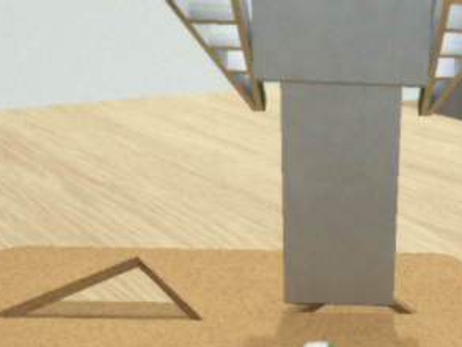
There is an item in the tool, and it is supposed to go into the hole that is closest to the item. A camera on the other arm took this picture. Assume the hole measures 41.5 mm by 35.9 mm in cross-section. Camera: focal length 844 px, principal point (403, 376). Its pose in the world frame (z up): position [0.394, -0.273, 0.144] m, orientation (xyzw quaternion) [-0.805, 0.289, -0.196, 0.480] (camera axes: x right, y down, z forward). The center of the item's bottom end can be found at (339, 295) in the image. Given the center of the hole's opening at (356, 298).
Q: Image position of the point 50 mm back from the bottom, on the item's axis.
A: (341, 153)
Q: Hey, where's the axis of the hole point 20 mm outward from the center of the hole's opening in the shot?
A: (357, 245)
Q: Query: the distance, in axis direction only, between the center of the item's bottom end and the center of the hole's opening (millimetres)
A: 1 mm
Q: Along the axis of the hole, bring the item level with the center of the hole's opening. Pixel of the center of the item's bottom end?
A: (339, 297)
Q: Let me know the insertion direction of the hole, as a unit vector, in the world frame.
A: [0.00, 0.00, -1.00]
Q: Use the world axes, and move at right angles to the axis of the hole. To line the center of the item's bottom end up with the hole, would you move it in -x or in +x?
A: +x
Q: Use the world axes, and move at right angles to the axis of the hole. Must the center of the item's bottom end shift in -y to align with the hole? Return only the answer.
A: Yes
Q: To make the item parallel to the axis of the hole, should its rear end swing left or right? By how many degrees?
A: 0°
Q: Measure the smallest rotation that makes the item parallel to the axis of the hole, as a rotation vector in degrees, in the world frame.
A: [1, -2, 0]
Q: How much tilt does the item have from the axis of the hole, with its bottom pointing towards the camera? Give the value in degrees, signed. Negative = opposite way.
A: 2
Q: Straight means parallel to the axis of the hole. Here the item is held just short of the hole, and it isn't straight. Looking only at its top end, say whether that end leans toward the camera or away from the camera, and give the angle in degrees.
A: Away from the camera, 2°
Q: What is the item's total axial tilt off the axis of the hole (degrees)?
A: 2°
